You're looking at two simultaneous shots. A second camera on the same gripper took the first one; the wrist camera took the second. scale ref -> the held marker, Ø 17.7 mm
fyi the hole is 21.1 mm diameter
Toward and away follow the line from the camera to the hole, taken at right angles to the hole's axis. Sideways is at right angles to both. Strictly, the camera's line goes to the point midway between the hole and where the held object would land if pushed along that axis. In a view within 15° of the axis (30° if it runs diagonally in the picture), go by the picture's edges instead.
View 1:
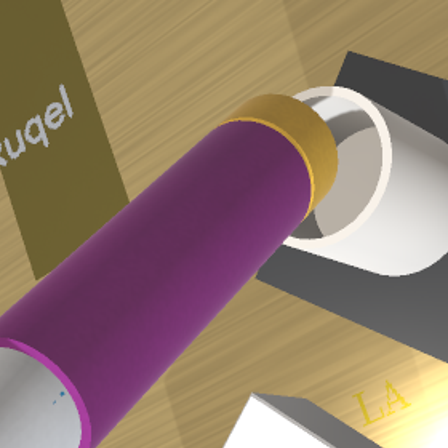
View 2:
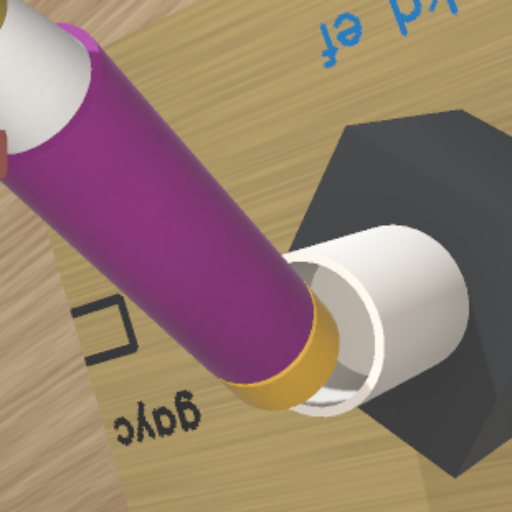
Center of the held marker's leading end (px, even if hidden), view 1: (282,151)
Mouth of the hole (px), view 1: (315,167)
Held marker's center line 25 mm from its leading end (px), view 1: (203,229)
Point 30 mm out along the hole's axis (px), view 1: (208,122)
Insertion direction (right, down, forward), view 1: [0.62, 0.00, 0.79]
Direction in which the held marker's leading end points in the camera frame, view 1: [0.52, -0.57, 0.63]
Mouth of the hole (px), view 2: (308,334)
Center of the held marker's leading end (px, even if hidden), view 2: (282,351)
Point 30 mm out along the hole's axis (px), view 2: (195,379)
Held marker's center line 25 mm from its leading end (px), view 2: (205,273)
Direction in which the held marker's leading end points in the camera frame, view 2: [0.49, 0.57, 0.66]
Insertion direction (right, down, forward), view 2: [0.62, 0.00, 0.79]
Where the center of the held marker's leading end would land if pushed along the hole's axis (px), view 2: (312,339)
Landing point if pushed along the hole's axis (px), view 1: (311,164)
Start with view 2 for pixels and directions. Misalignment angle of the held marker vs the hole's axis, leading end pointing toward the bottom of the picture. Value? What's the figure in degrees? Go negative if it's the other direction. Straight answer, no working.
30
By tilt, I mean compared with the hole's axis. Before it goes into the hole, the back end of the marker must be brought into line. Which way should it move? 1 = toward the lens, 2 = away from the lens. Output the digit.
2
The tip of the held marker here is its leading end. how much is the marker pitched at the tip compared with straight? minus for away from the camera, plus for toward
-19°
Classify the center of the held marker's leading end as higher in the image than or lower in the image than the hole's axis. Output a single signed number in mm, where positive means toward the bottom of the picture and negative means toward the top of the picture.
0.9
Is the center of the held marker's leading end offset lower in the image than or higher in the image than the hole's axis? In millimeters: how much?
Lower, 0.9 mm
